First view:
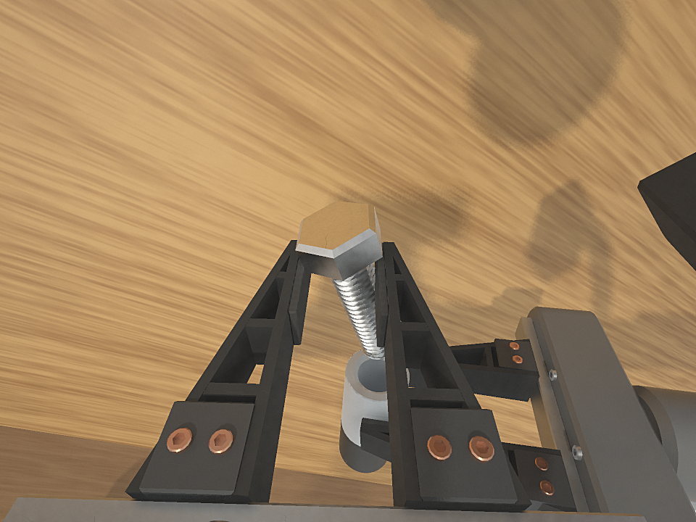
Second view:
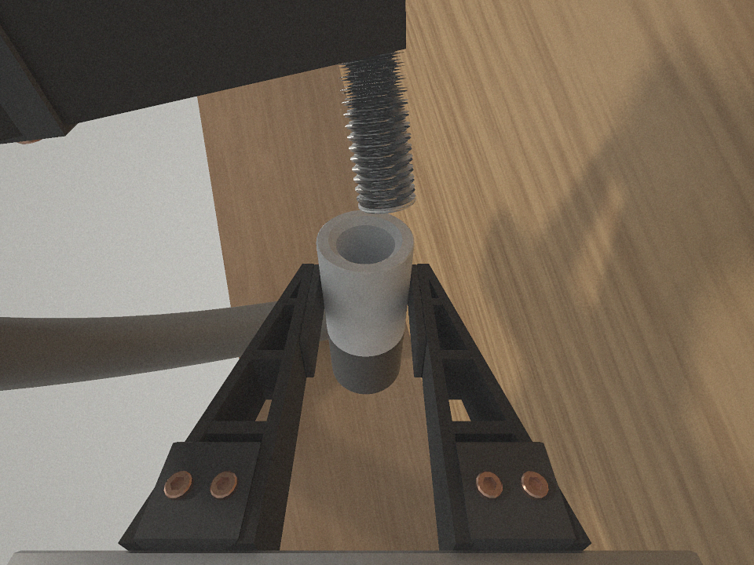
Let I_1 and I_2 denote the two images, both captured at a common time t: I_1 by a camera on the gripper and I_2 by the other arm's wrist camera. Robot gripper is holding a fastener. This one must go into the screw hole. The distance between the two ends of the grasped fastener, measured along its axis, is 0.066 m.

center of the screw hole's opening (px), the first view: (377, 371)
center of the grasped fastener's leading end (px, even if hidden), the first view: (379, 344)
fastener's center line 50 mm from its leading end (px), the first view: (348, 261)
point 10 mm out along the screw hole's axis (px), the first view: (380, 357)
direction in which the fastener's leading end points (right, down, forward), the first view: [0.27, 0.71, 0.65]
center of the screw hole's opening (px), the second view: (365, 238)
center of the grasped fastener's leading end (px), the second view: (386, 204)
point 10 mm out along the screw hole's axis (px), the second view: (365, 209)
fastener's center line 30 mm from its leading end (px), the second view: (372, 77)
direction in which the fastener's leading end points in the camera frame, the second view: [0.12, 0.87, 0.48]
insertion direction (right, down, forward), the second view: [-0.02, 0.69, 0.73]
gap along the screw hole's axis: 0.0111 m
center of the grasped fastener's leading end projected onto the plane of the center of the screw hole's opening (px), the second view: (385, 236)
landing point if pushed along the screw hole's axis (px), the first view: (377, 360)
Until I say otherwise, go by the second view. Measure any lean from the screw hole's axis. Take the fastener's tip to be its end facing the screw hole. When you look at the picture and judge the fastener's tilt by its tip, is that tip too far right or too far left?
The tip is too far right.
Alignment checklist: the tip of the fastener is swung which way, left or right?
right
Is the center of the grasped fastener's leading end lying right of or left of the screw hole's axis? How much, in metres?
right, 0.0057 m
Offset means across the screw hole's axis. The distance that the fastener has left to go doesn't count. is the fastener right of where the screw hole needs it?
yes
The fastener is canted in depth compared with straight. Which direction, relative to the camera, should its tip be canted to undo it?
Away from the camera
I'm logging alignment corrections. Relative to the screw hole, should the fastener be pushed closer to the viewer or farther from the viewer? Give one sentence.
It should be pushed closer to the viewer.
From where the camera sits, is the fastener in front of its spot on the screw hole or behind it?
behind
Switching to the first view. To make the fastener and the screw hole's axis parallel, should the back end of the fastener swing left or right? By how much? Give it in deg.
right, 17°
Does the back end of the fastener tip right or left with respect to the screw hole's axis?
left
